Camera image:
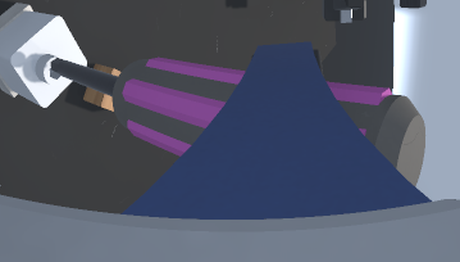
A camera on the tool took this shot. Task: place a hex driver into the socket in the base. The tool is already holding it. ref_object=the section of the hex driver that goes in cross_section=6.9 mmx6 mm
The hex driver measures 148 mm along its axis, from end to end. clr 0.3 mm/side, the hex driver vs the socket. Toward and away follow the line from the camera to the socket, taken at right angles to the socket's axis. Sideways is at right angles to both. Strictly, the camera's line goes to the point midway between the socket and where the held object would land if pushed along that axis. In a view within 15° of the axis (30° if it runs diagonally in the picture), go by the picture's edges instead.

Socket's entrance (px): (55, 71)
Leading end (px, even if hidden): (56, 65)
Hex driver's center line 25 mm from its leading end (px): (78, 73)
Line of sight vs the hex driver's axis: 21.5°
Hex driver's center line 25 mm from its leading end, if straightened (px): (89, 76)
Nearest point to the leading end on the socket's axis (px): (61, 73)
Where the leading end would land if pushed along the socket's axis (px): (51, 63)
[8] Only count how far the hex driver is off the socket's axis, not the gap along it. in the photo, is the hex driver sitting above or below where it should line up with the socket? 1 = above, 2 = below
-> 1
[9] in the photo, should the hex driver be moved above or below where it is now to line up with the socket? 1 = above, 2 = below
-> 2
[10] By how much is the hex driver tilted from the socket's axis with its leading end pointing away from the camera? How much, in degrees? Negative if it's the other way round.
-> +11.0
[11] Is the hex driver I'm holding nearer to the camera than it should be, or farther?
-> It's nearer than it should be.
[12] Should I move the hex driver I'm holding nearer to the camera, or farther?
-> I should move it farther.
